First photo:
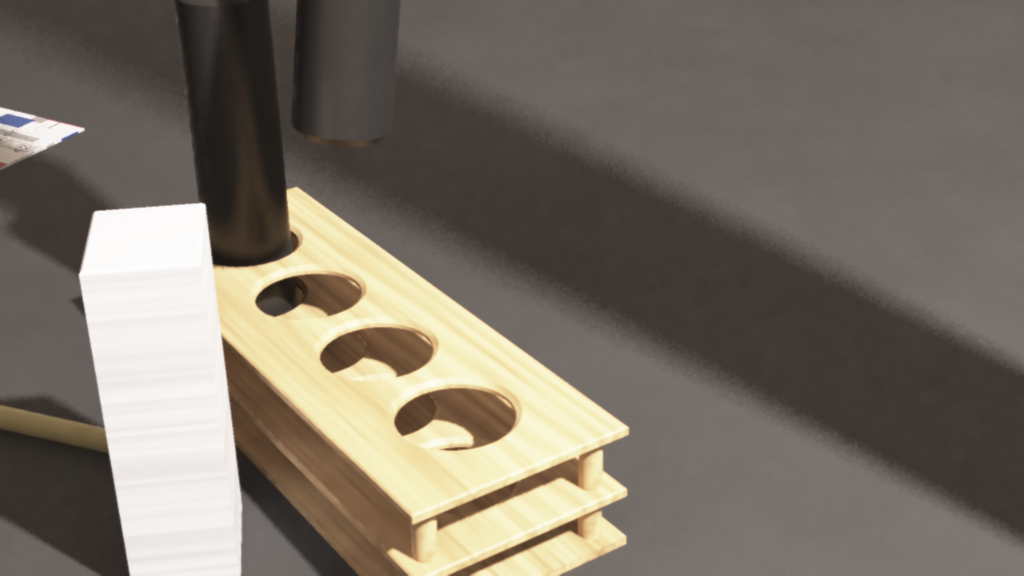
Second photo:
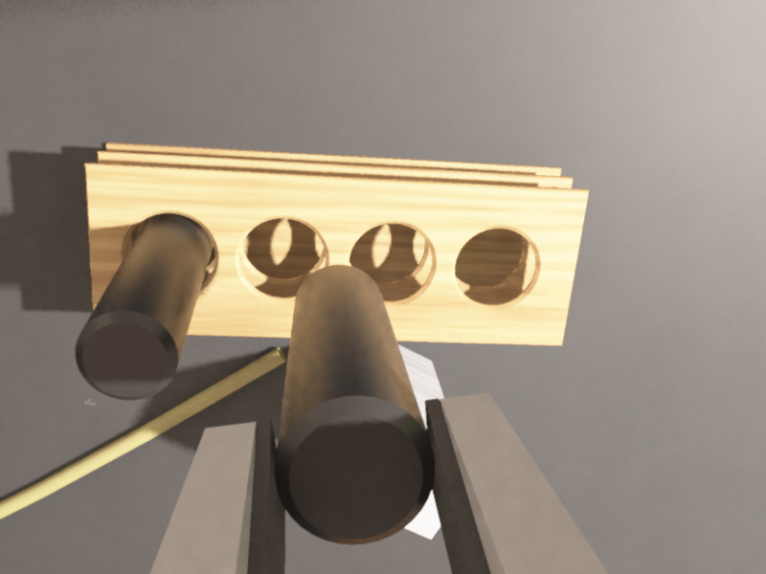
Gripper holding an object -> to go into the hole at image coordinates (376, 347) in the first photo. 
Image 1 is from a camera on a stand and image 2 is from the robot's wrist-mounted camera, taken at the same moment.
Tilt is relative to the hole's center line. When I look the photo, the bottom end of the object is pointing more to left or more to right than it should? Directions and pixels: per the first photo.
left
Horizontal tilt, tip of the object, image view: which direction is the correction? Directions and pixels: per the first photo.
Right
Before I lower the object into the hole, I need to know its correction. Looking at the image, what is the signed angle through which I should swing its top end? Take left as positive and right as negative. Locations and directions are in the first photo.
7°
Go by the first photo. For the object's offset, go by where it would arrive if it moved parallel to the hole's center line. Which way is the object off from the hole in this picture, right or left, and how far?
Left, 4.5 mm
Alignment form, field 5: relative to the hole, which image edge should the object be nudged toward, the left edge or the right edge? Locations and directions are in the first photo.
Right edge
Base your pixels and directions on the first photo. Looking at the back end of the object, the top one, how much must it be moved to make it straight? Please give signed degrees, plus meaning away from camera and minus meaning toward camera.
-6°
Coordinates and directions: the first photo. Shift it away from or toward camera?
Toward
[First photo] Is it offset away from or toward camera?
Away
